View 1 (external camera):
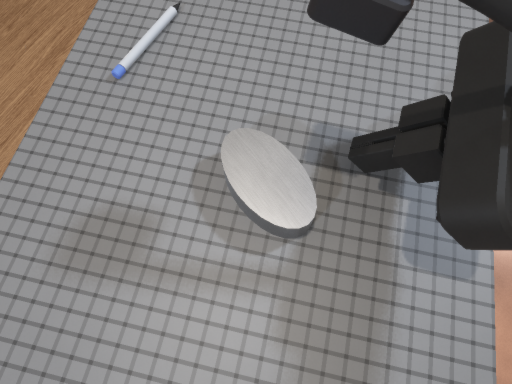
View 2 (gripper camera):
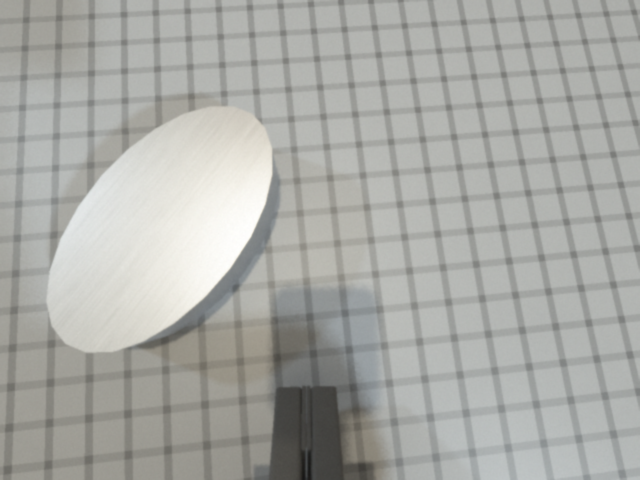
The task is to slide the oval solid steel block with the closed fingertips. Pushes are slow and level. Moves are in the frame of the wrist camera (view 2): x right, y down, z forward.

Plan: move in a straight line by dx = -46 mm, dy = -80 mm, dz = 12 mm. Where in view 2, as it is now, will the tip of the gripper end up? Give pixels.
(182, 173)

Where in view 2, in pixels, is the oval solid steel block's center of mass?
(178, 228)

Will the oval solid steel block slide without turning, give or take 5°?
No
